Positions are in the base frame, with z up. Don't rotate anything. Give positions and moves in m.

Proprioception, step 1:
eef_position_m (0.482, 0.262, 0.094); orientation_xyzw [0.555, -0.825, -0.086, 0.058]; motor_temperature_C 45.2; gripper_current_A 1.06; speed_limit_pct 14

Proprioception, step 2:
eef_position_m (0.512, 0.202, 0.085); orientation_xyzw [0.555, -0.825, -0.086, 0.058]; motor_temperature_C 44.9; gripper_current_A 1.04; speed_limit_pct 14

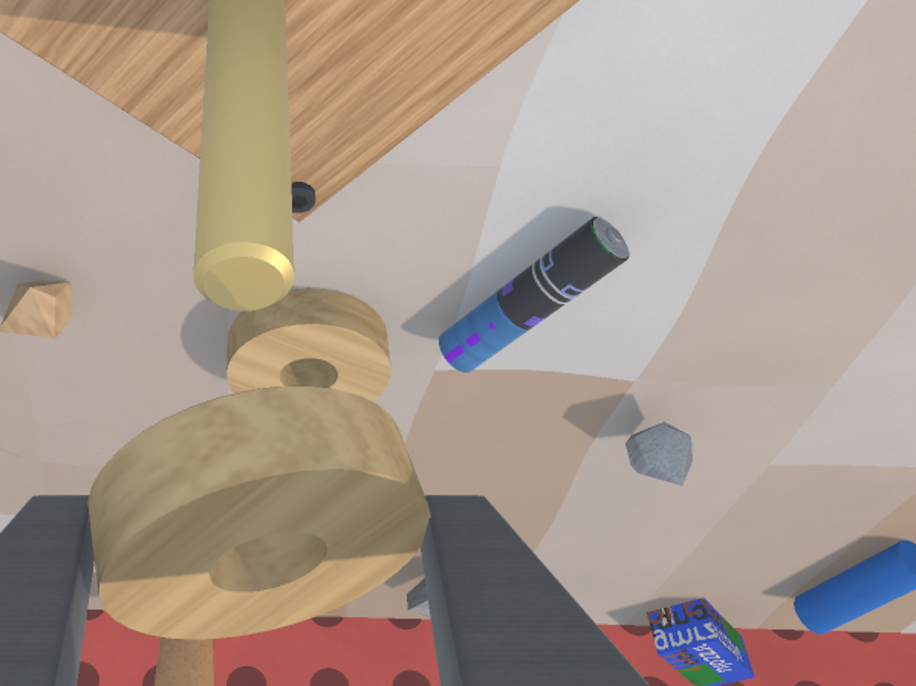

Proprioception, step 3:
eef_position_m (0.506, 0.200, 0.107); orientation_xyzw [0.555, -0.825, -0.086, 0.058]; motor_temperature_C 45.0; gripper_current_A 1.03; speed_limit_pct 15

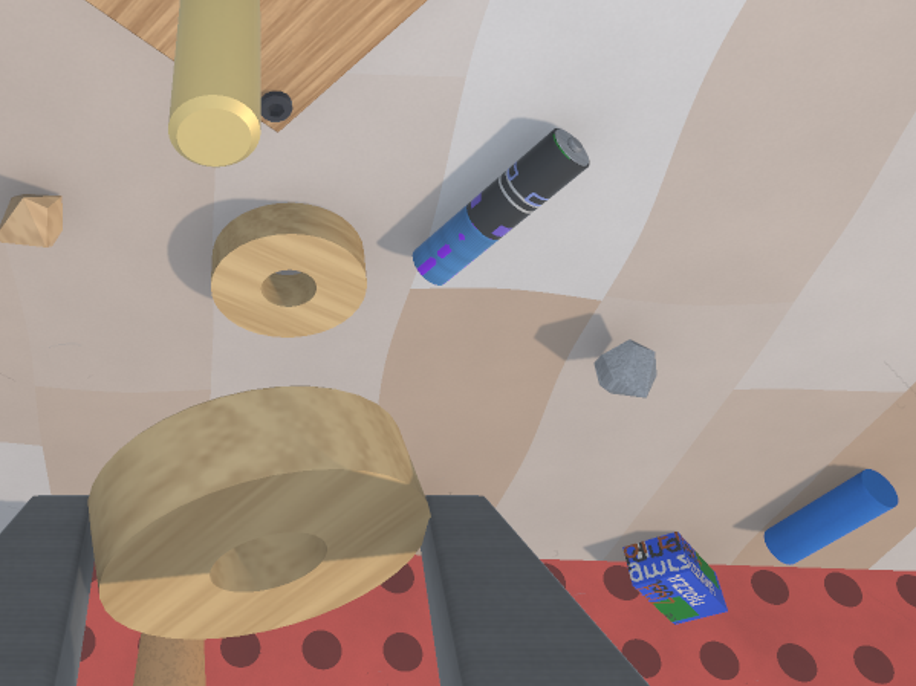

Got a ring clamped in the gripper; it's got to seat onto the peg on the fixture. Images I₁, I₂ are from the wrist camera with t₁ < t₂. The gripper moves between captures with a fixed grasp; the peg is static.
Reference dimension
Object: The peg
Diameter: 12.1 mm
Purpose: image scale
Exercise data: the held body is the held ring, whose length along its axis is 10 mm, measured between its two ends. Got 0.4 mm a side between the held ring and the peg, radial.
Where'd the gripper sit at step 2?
(0.512, 0.202, 0.085)

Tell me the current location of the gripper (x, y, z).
(0.506, 0.200, 0.107)
